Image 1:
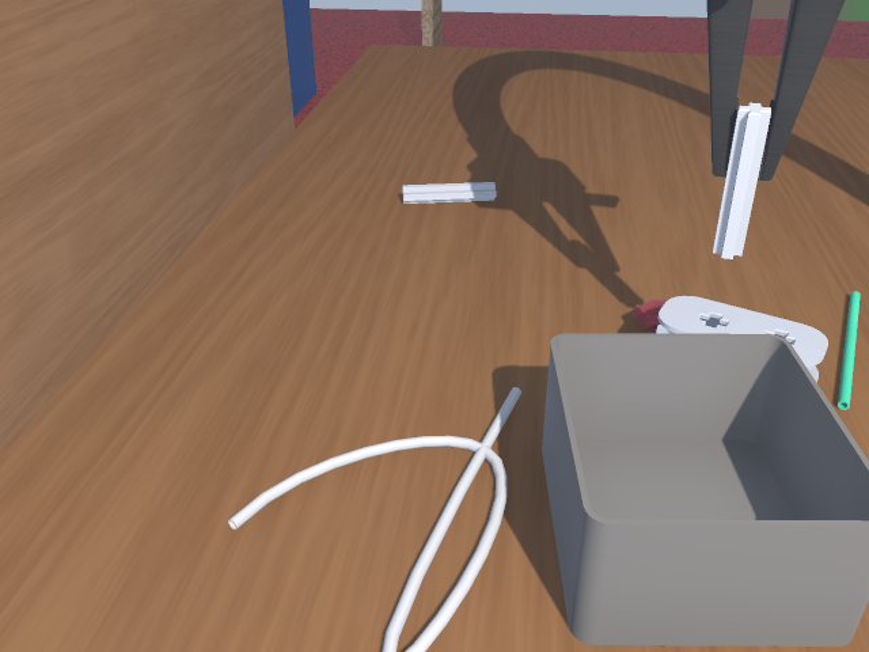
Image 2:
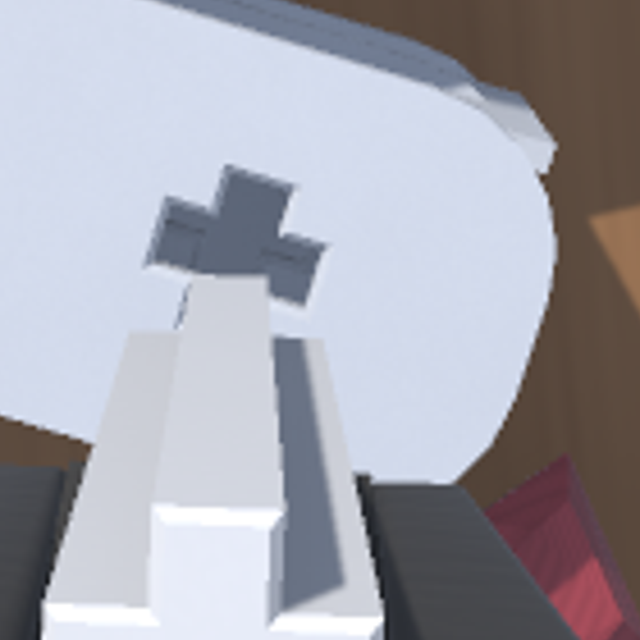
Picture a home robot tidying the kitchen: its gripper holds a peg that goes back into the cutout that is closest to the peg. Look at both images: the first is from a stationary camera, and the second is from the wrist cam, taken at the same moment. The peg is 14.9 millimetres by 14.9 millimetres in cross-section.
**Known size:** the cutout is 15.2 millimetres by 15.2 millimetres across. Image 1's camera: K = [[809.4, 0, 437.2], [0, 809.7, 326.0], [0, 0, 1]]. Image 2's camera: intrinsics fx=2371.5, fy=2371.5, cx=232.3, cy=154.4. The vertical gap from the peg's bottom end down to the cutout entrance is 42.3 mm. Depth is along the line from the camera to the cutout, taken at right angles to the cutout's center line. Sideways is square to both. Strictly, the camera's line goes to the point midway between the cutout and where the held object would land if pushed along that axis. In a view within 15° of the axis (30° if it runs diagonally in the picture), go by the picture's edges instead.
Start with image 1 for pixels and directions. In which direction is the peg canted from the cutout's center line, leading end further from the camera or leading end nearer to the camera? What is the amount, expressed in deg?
5.1° further

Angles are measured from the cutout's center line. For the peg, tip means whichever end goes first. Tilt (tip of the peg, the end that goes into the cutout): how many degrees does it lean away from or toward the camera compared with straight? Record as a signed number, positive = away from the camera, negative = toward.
5.1°

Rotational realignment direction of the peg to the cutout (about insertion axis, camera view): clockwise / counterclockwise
clockwise

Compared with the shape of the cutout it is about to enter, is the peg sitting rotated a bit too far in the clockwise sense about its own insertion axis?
No
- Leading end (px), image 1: x=727, y=252
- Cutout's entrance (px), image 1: x=713, y=319
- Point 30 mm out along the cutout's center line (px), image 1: x=722, y=272
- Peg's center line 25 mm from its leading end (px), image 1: x=735, y=211
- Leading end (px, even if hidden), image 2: x=224, y=370
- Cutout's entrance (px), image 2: x=237, y=258
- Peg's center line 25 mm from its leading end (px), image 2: x=221, y=432
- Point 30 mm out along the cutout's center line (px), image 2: x=229, y=333
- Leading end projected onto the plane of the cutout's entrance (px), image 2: x=237, y=258
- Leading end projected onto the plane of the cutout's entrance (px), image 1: x=713, y=319

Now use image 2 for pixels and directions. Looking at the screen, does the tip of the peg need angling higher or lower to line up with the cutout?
Higher
